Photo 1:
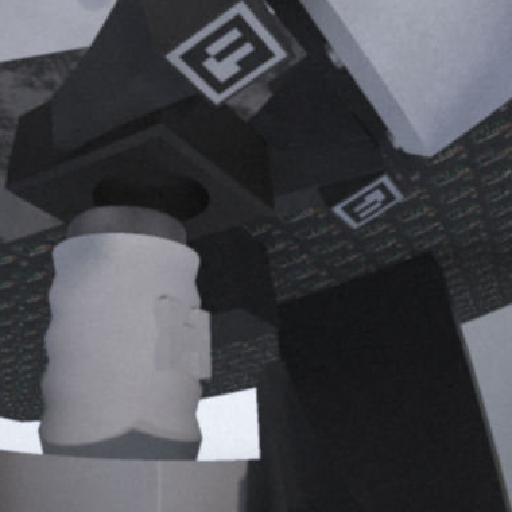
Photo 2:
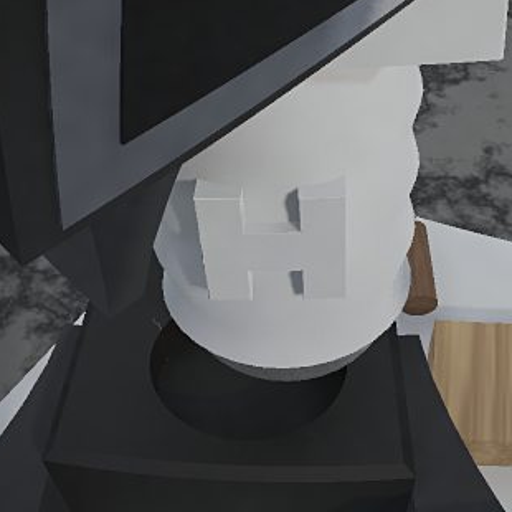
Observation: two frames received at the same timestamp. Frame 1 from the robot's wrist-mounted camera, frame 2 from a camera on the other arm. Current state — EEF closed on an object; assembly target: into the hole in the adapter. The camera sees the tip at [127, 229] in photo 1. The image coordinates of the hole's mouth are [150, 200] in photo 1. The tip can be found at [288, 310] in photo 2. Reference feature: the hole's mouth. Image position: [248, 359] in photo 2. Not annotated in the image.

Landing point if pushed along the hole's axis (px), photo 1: [129, 192]
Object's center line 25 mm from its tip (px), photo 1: [122, 341]
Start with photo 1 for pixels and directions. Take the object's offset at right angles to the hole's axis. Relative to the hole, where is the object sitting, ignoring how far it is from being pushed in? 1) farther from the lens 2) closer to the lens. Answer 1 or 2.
2
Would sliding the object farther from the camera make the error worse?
No
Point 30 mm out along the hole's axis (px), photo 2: [236, 204]
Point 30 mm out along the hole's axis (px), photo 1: [147, 325]
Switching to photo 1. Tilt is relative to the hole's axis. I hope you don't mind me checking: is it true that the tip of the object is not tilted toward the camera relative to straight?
No
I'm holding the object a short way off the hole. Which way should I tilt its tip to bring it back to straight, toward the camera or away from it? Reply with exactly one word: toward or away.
away
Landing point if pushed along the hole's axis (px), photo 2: [289, 350]
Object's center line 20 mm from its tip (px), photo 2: [281, 196]
